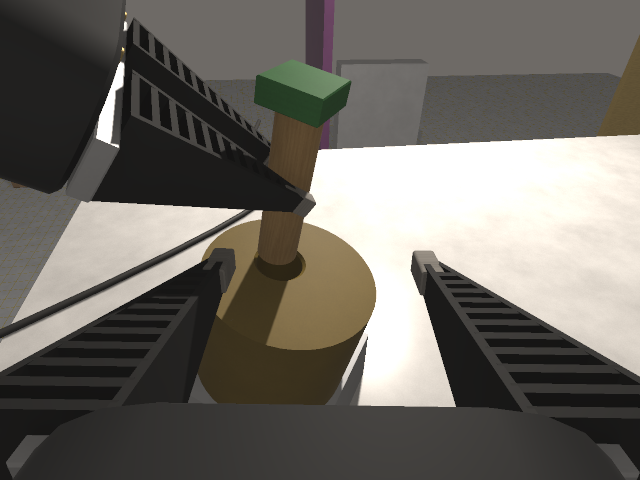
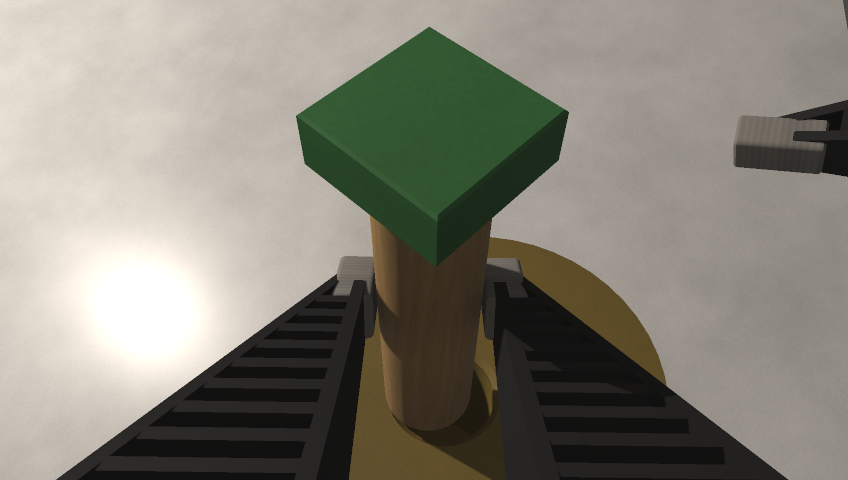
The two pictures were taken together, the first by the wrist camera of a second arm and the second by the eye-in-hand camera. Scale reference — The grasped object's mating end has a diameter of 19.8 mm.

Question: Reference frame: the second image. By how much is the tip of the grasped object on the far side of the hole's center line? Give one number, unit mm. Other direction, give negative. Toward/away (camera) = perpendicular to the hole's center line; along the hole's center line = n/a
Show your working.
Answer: The second image: tip at (427, 389), hole at (444, 392)
The first image: tip at (277, 251), hole at (280, 261)
Let g be the gap along the axis, d the offset away from the second image's camera, and s the offset to the right in the second image
s ≈ -3.8 mm
In the second image it looks 0.4 mm out along the axis: 0.45 g + 0.89 d + 0.02 s = 0.4
In the first image it looks 4.9 mm out along the axis: 0.73 g + 0.25 d - 0.64 s = 4.9
Solving: g = 3.9 mm, d = -1.4 mm
Answer: -1.4

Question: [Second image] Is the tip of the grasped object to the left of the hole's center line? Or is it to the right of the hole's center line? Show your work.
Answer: Tip at (427, 389), hole at (444, 392)
Gap along the axis ≈ 3.8 mm
Pushed straight in, it lands at (427, 397)
Its miss has a component of 16.2 px to the left
Scale that way ≈ 4.23 px/mm
Offset = 16.2 / 4.23 = 3.8 mm
Answer: Left

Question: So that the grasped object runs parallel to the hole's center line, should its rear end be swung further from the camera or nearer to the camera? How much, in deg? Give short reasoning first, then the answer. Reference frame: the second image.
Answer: If it were straight, the grasped object would be seen about 27° from end-on
It's seen about 25° from end-on
Its rear end leans 27 - 25 = 2° nearer to the camera, so its tip points further from the camera
Answer: 2 deg further

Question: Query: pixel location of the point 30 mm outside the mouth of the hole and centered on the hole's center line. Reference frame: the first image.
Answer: (290, 215)

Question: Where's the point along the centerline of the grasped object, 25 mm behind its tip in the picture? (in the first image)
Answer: (283, 212)

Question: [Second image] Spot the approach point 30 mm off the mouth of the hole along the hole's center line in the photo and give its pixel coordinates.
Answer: (447, 325)

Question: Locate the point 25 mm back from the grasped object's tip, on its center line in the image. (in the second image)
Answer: (428, 337)

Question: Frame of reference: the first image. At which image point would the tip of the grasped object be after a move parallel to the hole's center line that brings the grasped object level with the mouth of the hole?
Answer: (275, 256)

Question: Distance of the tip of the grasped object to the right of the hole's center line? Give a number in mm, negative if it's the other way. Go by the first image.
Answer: -2.6

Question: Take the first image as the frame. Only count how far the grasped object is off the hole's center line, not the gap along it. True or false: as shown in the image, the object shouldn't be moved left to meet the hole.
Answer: True
